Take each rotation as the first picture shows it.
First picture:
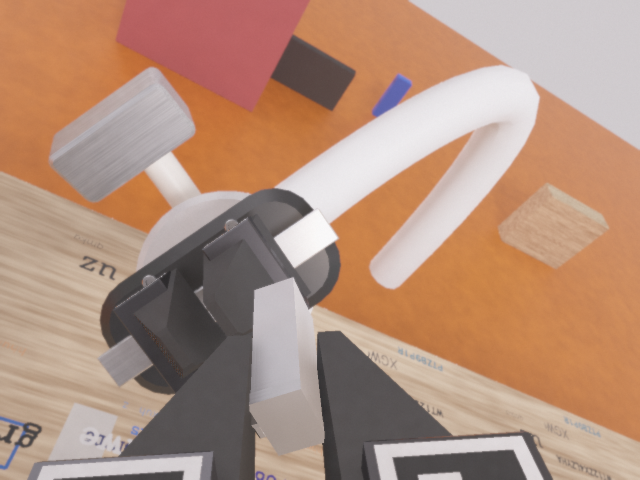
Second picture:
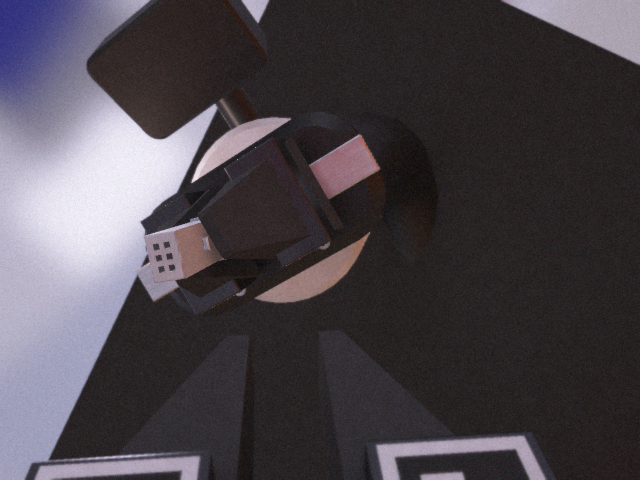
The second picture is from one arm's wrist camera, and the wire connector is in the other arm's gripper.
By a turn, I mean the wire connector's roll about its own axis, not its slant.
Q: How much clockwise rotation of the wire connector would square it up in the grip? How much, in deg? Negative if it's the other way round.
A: 20

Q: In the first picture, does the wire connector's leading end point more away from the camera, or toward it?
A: away

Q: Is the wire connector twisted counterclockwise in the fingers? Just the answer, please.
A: yes
